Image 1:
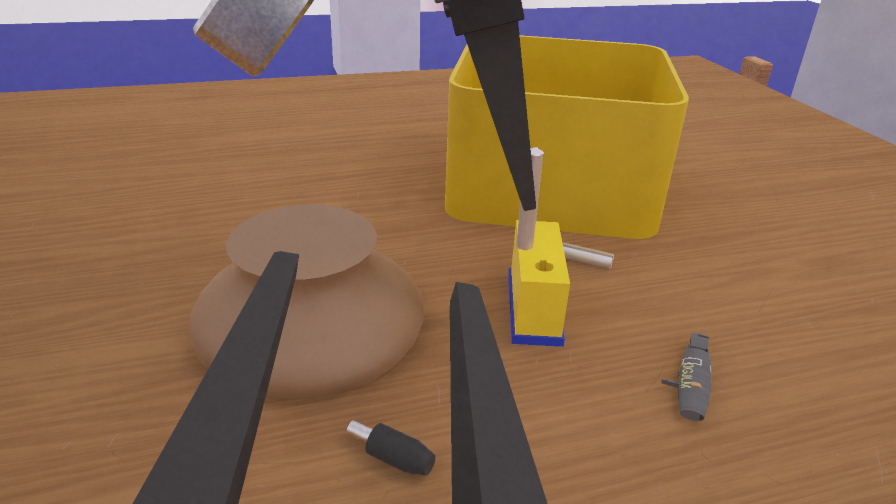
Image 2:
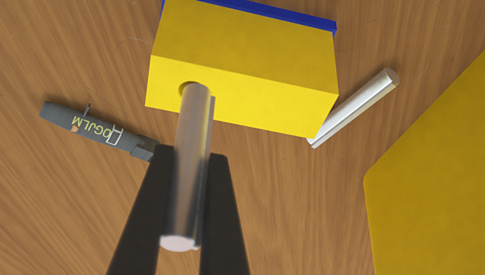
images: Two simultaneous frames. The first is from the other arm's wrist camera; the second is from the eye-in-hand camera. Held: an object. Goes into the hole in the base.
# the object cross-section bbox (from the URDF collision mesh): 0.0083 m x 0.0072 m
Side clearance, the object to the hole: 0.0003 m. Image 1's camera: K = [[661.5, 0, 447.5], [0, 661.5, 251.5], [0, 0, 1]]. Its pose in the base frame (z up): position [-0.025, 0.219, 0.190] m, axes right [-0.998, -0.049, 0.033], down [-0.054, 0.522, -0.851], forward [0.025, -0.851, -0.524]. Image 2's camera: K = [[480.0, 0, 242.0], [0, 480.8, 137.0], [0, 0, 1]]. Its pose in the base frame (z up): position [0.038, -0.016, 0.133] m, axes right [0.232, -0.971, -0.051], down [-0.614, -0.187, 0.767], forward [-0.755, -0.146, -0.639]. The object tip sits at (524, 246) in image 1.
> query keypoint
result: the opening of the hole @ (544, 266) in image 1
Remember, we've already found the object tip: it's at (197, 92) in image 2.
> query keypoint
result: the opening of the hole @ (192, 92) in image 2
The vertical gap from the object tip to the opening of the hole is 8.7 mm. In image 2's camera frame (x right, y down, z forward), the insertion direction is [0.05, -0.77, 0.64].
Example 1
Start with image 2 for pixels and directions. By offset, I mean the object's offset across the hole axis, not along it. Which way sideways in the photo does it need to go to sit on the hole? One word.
left

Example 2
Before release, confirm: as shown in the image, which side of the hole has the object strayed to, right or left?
Right
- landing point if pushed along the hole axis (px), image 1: (522, 263)

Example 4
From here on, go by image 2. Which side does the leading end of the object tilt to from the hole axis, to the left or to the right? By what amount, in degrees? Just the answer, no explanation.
left, 1°

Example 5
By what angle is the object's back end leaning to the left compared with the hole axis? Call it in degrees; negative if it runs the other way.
-1
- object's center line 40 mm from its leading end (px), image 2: (177, 232)
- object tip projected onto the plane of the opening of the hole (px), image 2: (200, 69)
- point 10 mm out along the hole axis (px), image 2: (188, 118)

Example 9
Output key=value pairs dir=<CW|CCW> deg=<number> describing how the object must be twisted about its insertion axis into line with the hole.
dir=CCW deg=11

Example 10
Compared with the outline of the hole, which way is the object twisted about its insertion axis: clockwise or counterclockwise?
It's twisted clockwise.

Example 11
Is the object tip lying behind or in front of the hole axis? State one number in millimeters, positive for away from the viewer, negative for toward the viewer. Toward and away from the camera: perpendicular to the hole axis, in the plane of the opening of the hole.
-9

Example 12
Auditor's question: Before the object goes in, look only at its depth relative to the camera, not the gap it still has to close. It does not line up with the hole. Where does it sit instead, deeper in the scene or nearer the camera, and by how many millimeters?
Nearer the camera, 9 mm
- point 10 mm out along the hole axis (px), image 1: (546, 245)
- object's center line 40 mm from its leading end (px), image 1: (533, 157)
